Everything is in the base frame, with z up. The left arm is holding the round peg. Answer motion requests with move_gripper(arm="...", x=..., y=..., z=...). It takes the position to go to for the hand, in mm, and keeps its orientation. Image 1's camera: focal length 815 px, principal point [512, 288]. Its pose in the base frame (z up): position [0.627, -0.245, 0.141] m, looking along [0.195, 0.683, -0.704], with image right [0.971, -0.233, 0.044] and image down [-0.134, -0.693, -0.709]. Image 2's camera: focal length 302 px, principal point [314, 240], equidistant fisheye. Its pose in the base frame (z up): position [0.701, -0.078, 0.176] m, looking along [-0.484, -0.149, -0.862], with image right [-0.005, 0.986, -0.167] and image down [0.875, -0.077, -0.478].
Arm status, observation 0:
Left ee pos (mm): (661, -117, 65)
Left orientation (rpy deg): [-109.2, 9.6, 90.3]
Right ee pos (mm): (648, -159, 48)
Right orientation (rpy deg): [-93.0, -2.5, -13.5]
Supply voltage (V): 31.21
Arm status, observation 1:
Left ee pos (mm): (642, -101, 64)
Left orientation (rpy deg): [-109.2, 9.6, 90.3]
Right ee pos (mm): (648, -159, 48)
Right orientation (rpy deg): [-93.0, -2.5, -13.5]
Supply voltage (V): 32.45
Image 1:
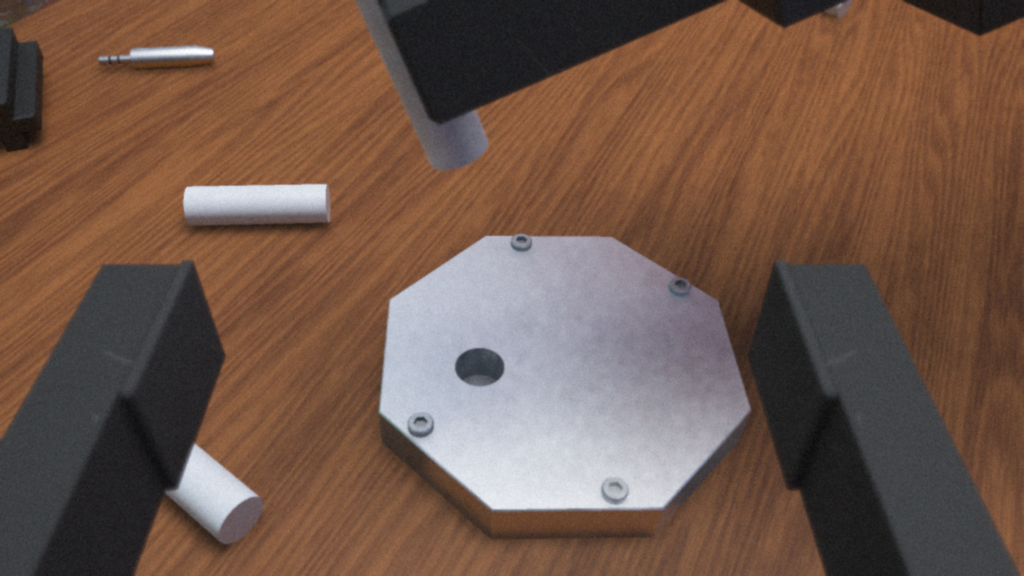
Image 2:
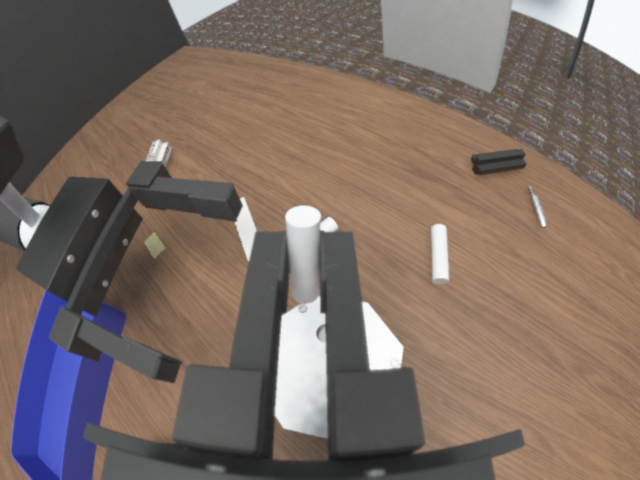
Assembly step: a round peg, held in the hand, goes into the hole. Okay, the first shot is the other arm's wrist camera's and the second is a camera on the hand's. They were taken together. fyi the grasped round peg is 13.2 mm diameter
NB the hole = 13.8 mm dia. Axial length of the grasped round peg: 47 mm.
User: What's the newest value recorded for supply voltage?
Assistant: 32.45 V

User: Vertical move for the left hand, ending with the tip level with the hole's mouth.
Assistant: move_gripper(arm="left", x=642, y=-101, z=-8)

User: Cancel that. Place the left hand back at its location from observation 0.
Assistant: move_gripper(arm="left", x=661, y=-117, z=65)
